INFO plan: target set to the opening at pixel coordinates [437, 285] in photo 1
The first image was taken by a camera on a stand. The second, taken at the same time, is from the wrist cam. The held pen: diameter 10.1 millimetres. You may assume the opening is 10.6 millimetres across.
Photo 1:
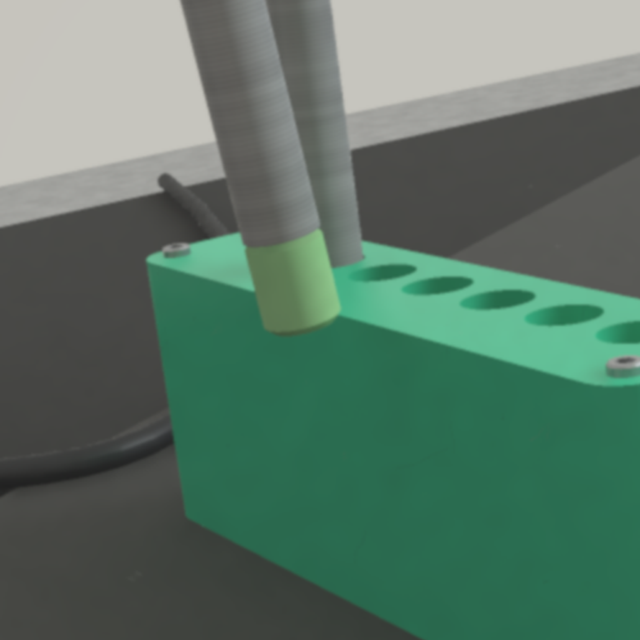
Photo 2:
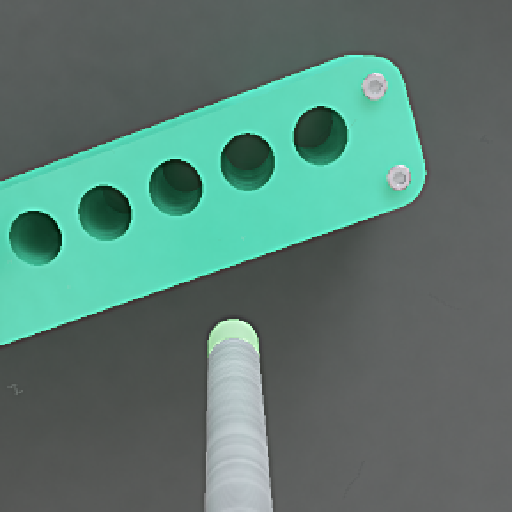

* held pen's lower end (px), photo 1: (304, 324)
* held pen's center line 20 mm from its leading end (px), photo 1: (266, 175)
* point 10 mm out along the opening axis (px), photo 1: (429, 218)
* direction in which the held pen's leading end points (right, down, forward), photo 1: [0.22, 0.94, 0.27]
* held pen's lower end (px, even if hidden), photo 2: (233, 342)
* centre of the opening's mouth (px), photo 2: (105, 213)
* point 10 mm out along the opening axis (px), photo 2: (99, 220)
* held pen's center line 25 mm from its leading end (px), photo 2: (234, 387)
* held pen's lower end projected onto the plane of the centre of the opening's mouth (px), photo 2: (233, 337)
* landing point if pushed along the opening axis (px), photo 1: (308, 356)
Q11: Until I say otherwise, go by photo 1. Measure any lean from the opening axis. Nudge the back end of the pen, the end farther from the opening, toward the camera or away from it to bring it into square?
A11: Away from it
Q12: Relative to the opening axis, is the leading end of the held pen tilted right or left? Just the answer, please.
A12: right
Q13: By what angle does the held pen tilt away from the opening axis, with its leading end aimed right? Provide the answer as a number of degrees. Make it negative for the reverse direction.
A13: 6
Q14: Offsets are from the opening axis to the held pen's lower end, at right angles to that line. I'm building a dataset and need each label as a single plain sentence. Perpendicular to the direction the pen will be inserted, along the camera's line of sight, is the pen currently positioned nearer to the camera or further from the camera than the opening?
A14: It is positioned nearer to the camera.
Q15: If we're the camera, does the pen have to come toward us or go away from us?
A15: away from us
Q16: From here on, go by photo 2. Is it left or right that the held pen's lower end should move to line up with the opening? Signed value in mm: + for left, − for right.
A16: 25
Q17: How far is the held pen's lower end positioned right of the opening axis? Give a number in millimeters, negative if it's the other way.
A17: 25
